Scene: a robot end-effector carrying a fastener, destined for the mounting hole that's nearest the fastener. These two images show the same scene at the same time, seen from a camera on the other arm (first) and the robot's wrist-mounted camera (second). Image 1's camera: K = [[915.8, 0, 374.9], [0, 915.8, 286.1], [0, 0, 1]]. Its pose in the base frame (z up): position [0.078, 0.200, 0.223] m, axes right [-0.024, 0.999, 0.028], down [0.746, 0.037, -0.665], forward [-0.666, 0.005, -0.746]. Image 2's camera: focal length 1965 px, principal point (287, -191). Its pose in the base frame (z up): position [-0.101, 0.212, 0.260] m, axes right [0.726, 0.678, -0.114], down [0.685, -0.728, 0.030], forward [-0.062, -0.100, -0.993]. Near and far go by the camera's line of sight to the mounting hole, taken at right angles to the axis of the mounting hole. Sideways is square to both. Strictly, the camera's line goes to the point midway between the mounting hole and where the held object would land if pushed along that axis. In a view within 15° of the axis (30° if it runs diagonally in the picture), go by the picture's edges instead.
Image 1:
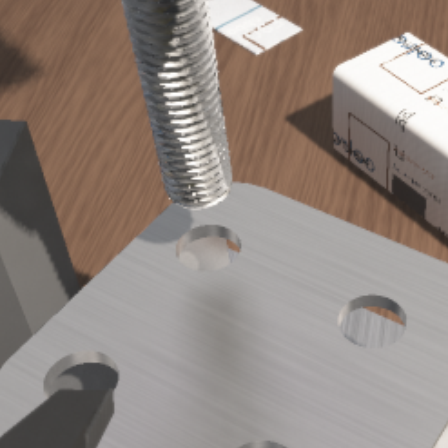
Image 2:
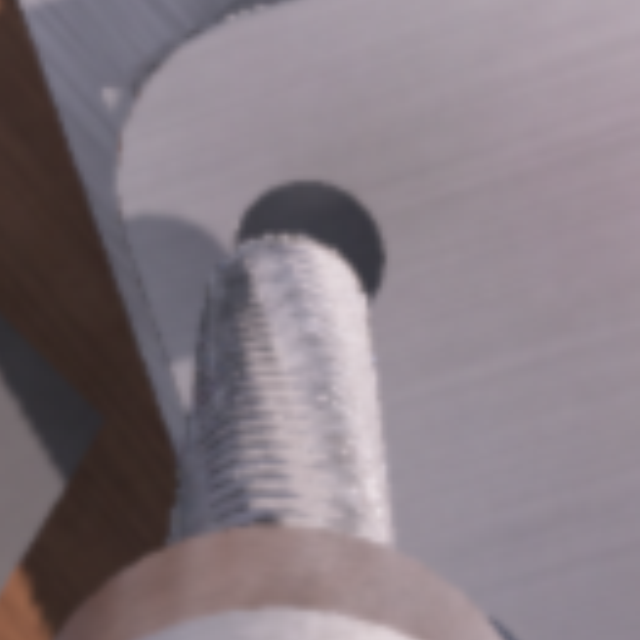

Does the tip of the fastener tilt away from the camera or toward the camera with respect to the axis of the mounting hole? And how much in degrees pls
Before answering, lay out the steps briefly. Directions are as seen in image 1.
If it were straight, the fastener would be seen about 49° from end-on
It's seen about 41° from end-on
Its back end leans 49 - 41 = 8° toward the camera, so its tip points away from the camera
=> away, 8 degrees
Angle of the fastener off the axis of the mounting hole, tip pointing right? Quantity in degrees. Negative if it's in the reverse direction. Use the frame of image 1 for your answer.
1
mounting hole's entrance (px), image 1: (208, 247)
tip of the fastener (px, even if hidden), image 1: (198, 184)
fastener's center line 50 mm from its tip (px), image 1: (167, 11)
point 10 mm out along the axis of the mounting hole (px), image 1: (203, 218)
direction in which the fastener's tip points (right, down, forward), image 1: [-0.04, 0.56, 0.83]
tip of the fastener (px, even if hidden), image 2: (284, 313)
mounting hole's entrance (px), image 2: (307, 257)
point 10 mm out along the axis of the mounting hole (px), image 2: (297, 283)
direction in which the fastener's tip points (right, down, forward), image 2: [0.00, -0.11, 0.99]
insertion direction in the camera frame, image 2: [0.11, -0.03, 0.99]
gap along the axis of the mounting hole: 20.9 mm
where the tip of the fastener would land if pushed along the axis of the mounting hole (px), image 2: (307, 256)
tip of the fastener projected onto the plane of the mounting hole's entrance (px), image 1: (208, 247)
